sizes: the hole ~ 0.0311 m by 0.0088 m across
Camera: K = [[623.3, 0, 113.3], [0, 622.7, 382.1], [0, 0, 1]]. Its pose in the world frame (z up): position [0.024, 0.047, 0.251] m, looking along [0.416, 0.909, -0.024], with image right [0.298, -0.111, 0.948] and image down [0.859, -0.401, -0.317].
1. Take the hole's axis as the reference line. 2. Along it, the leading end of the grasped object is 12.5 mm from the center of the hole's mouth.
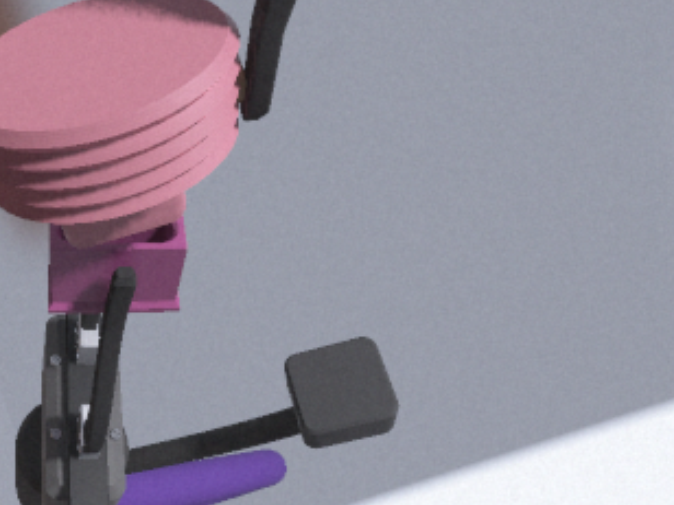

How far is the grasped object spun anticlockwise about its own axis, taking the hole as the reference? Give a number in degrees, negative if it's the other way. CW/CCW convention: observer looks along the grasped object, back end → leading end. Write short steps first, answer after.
Across its leading end, its midline runs from [70, 240] to [182, 207]
Matched to the hole, that would run from [69, 232] to [184, 215]
So it's rolled about 11° anticlockwise
=> +11
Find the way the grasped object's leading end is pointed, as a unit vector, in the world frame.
[0.81, 0.59, -0.01]
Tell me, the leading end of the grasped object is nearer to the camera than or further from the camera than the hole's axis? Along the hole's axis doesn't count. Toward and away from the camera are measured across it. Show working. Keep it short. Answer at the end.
Leading end at [126, 223], hole at [117, 227]
Gap along the axis ≈ 12.5 mm
Pushed straight in, it lands at [123, 256]
Its miss has a component of 28.3 px nearer to the camera
Scale that way ≈ 2.98 px/mm
Offset = 28.3 / 2.98 = 9.5 mm
=> Nearer
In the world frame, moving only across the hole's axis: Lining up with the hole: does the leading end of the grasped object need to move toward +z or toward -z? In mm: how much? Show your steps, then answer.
Move to the right ≈ -2.2 mm, along [0.37, -0.14, 0.92]
Move further from the camera ≈ 9.5 mm, along [-0.55, 0.76, 0.34]
z: -2.2 × 0.92 + 9.5 × 0.34 = 1.2 mm
=> 1.2 mm +z
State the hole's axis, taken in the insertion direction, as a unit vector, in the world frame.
[0.75, 0.63, -0.21]
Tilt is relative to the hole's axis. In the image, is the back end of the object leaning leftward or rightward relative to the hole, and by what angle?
Leftward, 12°
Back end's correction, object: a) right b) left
a
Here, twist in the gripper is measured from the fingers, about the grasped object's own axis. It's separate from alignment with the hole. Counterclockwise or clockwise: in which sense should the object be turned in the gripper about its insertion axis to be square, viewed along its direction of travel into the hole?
Clockwise
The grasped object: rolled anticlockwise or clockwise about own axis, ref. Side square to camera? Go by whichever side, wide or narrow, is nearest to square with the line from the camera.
Anticlockwise
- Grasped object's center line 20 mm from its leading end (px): [112, 160]
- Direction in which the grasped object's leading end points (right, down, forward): [0.16, 0.46, 0.87]
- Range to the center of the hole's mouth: 17.1 cm
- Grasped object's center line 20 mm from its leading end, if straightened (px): [132, 160]
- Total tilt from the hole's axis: 12°
